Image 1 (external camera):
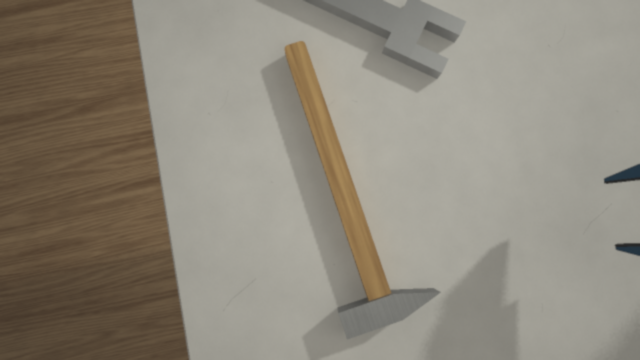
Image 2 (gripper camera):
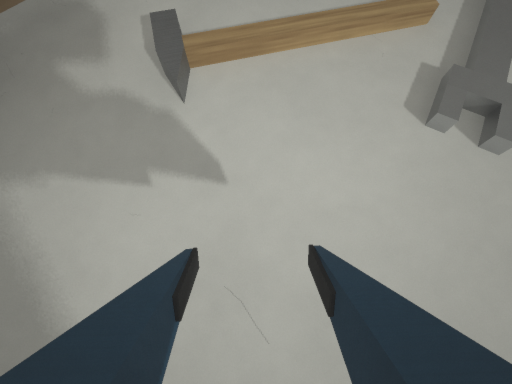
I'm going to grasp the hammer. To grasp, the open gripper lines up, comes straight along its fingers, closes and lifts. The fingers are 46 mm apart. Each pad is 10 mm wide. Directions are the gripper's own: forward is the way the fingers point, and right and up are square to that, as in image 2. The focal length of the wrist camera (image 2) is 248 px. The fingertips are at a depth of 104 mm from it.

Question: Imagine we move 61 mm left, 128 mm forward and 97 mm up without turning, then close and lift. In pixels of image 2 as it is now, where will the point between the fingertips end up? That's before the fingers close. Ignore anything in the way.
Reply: (172, 64)

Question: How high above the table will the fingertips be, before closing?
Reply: 14 mm

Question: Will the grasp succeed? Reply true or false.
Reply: true
